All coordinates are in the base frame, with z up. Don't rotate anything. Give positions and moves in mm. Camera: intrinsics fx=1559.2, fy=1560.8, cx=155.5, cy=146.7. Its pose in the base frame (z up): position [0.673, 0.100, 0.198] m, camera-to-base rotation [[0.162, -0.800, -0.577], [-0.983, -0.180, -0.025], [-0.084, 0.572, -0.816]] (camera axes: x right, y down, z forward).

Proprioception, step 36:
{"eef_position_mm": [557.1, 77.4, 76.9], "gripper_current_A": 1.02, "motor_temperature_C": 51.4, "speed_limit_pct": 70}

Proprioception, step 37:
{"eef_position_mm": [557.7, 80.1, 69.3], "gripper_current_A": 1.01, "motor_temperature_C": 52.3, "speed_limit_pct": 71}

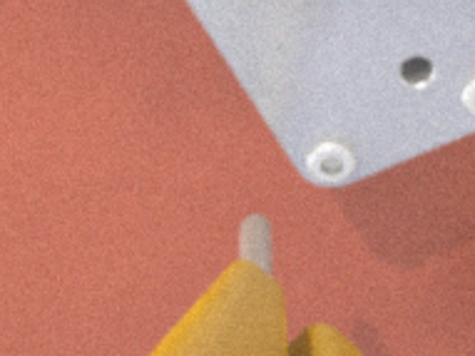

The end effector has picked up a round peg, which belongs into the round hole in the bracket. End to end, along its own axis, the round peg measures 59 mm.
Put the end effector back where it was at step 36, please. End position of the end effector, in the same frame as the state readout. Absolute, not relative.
[557.1, 77.4, 76.9]

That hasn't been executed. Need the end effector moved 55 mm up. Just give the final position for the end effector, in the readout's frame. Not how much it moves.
[557.7, 80.1, 124.3]
